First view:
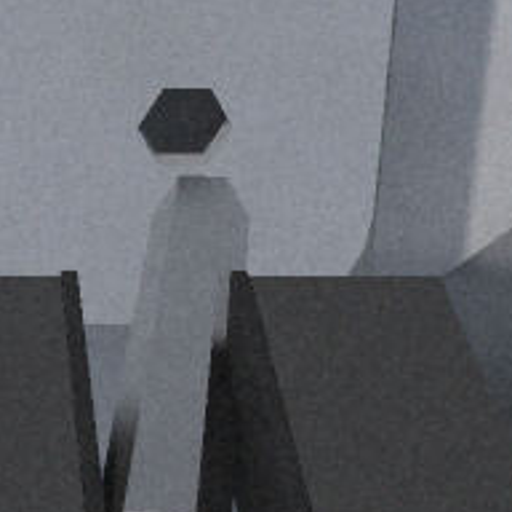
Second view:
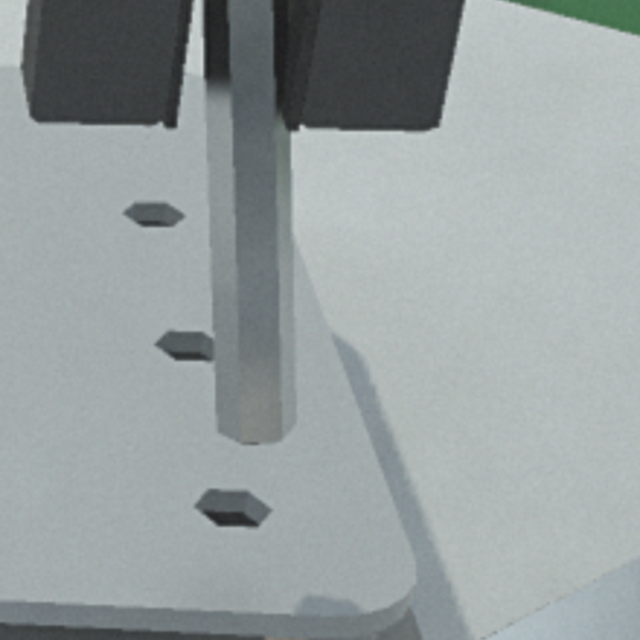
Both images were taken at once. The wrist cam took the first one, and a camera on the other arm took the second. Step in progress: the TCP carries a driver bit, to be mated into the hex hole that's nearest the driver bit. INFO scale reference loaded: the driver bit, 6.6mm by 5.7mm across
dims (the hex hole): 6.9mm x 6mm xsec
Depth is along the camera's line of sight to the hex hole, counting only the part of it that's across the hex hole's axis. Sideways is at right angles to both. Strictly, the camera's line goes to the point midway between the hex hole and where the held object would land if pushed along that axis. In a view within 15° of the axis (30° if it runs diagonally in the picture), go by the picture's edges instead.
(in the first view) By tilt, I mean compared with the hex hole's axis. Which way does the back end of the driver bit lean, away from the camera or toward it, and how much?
Toward the camera, 9 degrees.

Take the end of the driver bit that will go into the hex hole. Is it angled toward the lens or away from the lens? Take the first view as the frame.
Away from the lens

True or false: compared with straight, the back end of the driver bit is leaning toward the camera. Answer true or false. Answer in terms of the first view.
true

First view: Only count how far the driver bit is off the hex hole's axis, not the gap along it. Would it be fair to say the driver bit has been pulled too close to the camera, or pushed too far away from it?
pushed

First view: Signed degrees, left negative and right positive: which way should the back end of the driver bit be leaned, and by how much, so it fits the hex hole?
+6°
